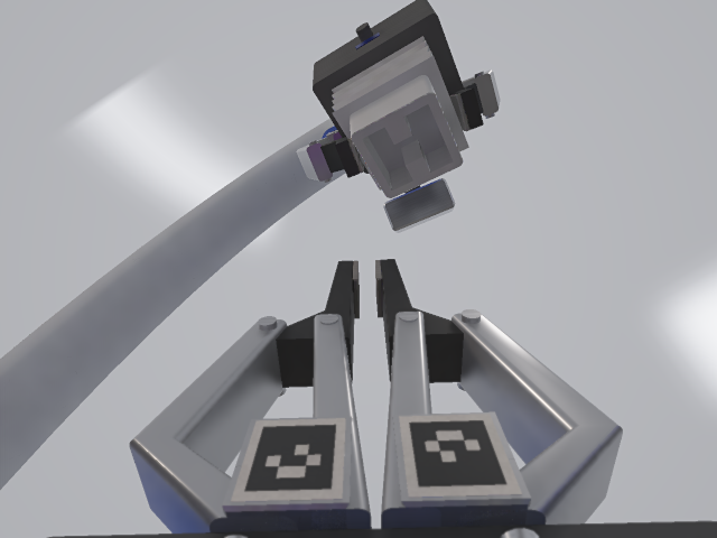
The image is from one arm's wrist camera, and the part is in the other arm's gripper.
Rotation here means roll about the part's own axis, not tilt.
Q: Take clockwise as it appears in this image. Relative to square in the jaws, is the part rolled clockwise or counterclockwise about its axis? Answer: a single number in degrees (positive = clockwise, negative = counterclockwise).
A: -9
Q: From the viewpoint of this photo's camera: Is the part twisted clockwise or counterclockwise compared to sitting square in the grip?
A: Counterclockwise
